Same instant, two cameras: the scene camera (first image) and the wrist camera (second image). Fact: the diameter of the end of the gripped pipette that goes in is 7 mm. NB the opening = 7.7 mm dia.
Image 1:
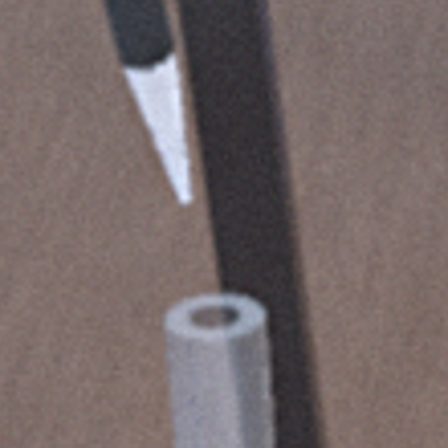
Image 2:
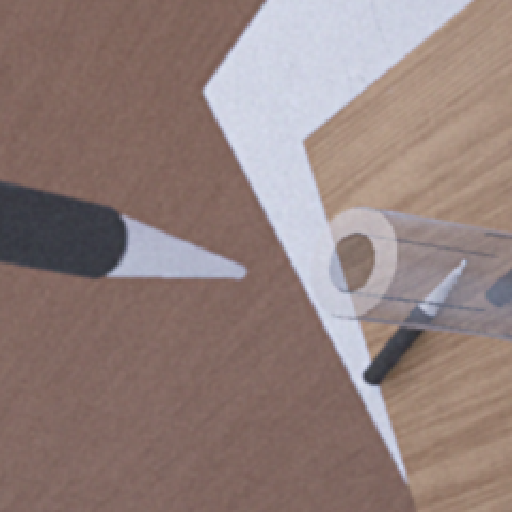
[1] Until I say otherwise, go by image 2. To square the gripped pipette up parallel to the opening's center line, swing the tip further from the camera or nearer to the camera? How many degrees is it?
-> 12.3 degrees nearer
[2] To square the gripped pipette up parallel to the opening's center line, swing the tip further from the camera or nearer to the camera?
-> nearer
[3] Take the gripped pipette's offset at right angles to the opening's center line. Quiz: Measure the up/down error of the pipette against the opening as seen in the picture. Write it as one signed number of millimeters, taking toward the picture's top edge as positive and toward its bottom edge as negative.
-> -3.0 mm
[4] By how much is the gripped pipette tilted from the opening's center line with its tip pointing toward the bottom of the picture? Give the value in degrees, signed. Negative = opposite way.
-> 2.6
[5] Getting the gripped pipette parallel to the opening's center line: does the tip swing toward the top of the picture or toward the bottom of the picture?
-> up
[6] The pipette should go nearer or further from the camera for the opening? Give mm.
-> Further, 1.0 mm.
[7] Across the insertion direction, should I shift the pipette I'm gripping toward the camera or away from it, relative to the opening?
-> I should shift it away from the camera.
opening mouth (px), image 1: x=214, y=316
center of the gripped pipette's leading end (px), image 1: x=185, y=199
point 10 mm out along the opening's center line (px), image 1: x=209, y=253
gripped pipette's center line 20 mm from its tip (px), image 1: x=154, y=79
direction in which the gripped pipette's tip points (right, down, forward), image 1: [0.14, 0.73, 0.67]
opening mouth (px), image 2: x=351, y=263
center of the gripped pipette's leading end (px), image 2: x=241, y=272
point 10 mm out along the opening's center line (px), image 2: x=289, y=253
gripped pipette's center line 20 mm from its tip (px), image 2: x=126, y=248
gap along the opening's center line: 17.6 mm
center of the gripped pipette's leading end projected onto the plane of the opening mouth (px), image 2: x=352, y=287
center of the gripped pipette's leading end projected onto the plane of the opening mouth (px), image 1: x=195, y=312
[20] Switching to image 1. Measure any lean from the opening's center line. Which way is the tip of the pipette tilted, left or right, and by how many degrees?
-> Right, 8.4 degrees
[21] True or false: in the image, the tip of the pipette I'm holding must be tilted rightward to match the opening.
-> False
